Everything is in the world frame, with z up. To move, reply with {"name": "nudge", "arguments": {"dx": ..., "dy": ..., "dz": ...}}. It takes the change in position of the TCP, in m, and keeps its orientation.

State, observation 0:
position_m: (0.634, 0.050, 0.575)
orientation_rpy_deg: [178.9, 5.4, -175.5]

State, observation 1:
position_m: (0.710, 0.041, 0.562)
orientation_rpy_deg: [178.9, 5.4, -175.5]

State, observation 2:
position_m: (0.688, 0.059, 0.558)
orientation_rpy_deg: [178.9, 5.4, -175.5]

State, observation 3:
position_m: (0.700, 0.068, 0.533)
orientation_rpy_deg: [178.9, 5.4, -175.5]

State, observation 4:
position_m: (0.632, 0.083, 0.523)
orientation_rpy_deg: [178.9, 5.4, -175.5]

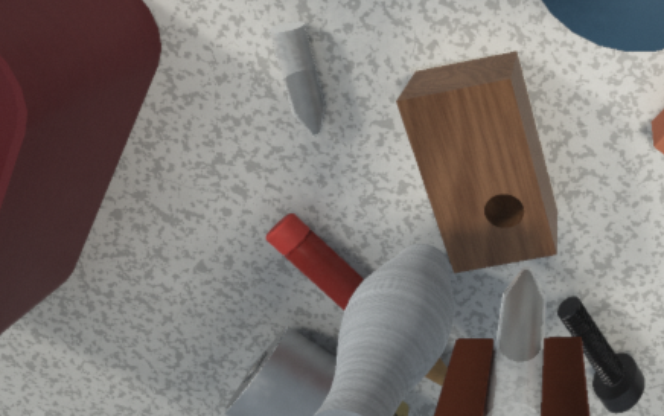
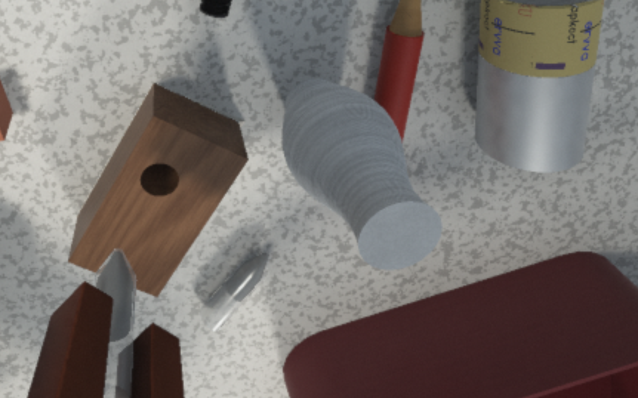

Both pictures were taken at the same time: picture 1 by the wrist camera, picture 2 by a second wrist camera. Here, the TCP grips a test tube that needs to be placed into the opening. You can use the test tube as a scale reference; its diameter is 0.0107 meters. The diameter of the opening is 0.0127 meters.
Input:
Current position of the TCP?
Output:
(0.632, 0.083, 0.523)
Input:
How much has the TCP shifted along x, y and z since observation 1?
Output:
(-0.078, 0.042, -0.039)
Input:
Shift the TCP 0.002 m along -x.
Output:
{"name": "nudge", "arguments": {"dx": -0.002, "dy": 0.000, "dz": 0.000}}
